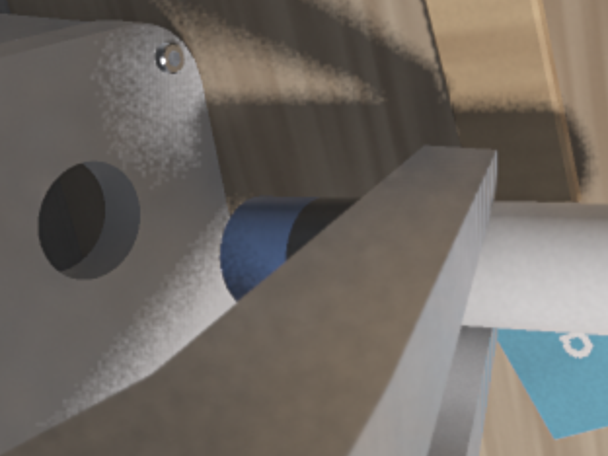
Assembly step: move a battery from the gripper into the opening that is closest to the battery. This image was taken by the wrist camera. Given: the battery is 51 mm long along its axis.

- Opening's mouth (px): (92,220)
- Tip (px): (260,253)
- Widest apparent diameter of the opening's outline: 120 px
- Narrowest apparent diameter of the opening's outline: 100 px
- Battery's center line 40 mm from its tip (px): (561,267)
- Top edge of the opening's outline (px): (104,162)
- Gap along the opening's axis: 24.9 mm
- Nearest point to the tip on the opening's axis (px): (257,247)
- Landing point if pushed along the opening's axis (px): (95,227)
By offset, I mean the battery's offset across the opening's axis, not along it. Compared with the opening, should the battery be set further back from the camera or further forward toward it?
Further forward
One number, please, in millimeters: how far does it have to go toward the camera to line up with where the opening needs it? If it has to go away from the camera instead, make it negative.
+0.7 mm
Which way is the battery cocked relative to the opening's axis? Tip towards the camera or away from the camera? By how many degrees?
Away, 3 deg
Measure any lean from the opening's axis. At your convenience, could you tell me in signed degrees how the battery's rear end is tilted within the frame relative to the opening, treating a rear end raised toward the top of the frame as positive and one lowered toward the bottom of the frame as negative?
+6°
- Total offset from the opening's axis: 1.0 mm
